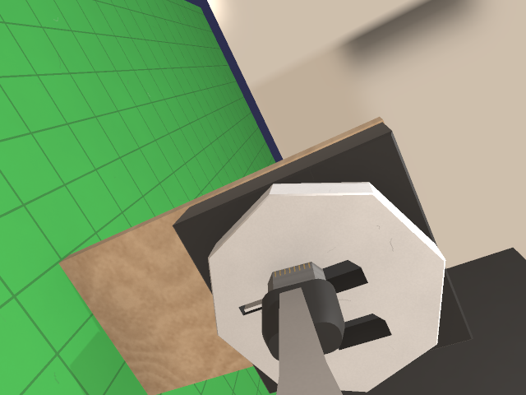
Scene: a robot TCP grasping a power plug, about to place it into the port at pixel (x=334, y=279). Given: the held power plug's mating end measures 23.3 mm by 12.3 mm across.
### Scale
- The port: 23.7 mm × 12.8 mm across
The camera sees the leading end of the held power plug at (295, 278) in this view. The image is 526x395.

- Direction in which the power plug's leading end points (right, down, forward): [-0.01, -0.40, 0.92]
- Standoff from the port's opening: 2 mm
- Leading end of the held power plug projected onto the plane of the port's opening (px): (296, 275)
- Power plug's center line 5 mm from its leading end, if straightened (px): (295, 285)

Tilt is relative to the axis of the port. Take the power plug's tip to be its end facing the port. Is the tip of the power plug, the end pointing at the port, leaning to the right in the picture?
No

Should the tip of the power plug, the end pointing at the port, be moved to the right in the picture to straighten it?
Yes

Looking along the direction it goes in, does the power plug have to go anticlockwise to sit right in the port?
Yes

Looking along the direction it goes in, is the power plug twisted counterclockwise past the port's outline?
No.

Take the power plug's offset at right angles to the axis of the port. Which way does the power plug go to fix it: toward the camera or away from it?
Away from the camera, 1 mm.

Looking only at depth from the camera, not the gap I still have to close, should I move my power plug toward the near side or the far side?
Toward the far side.
